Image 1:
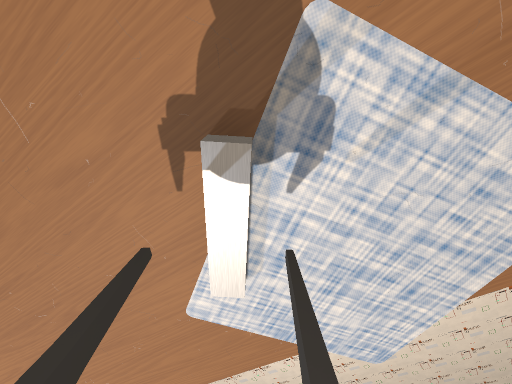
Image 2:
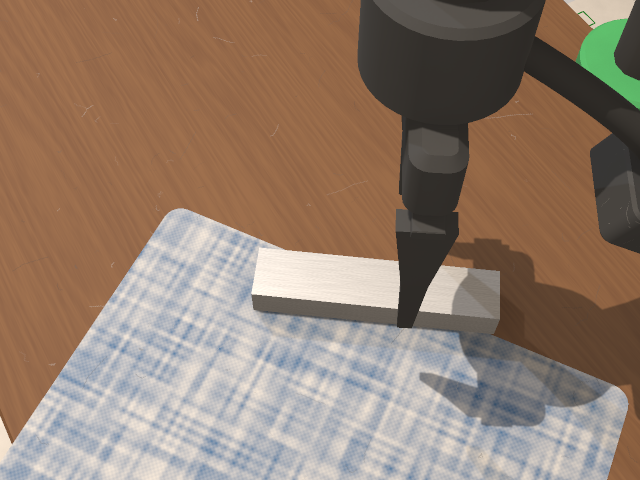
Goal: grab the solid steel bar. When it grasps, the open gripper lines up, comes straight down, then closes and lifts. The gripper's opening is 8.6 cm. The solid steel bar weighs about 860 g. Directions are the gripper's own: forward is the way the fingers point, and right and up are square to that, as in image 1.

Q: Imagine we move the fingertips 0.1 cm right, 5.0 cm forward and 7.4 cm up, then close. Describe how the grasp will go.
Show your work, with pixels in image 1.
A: Open fingertips: (162, 119) and (285, 119)
Their height above the table: 0.6 cm
Way in: clear.
Between the pads: nothing. They close 0.7 cm to the side of it.
Answer: The fingers miss it, and close on air.
